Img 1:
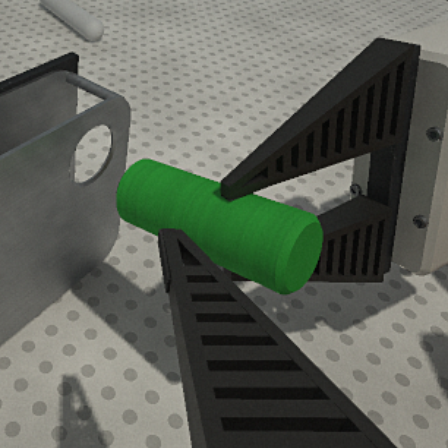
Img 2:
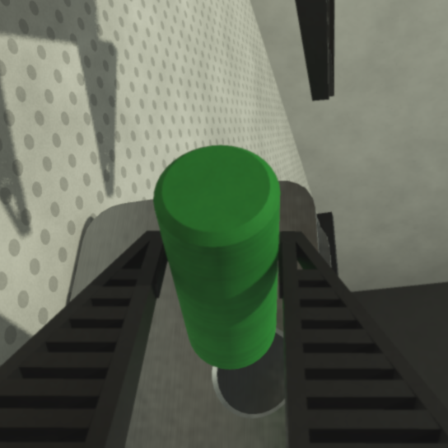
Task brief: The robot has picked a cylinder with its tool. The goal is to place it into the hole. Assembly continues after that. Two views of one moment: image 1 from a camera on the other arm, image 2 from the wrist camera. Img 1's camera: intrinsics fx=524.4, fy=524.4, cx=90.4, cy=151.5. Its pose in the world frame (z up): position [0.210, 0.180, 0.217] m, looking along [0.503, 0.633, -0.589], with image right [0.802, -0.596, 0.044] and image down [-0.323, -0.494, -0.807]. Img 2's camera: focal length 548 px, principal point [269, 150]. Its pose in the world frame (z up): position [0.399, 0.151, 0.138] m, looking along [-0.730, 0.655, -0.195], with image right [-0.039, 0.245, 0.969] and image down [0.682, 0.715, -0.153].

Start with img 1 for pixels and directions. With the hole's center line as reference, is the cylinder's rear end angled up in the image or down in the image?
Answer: up

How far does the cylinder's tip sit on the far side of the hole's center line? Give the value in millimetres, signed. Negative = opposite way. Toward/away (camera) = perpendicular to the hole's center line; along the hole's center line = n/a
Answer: -3.8

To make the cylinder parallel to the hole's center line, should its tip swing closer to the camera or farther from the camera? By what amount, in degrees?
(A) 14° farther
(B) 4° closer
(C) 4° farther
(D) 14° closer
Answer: D

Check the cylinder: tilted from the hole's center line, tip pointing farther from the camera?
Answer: yes
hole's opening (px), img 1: [93, 155]
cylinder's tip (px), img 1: [136, 189]
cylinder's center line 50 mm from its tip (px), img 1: [253, 236]
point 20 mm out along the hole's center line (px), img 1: [131, 177]
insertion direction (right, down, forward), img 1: [-0.74, -0.42, 0.53]
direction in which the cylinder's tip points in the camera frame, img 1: [-0.66, -0.24, 0.71]
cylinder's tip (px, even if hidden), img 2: [232, 327]
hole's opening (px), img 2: [254, 368]
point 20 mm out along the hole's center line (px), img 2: [236, 350]
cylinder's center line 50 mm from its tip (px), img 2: [221, 232]
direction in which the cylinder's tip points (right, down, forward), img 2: [0.00, 0.66, 0.75]
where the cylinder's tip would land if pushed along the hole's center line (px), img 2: [256, 353]
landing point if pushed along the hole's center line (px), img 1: [85, 159]

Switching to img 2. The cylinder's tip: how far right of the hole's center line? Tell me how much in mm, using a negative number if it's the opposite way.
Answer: 0.4
